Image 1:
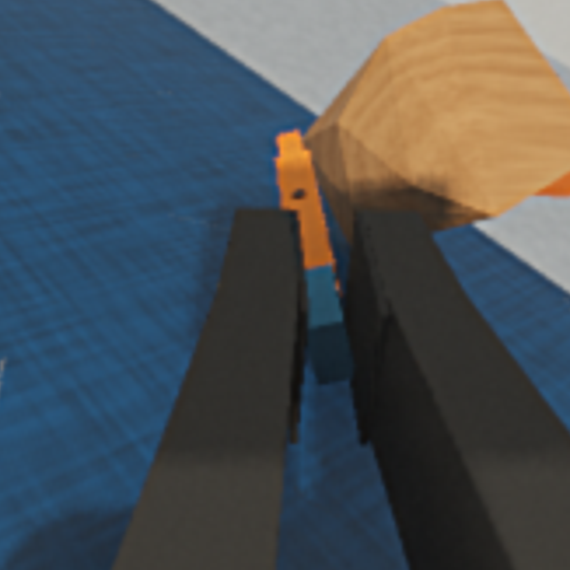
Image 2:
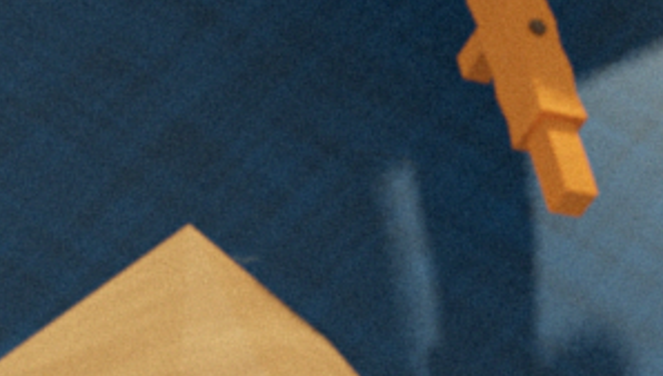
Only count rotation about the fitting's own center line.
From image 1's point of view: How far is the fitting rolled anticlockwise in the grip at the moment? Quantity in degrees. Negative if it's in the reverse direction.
16.2
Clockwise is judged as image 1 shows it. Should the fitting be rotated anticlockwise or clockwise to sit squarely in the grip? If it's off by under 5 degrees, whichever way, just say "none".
Clockwise
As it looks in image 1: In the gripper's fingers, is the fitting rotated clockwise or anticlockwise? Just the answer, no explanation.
Anticlockwise
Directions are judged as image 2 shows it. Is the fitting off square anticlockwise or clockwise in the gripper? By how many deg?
Clockwise, 16.2 degrees
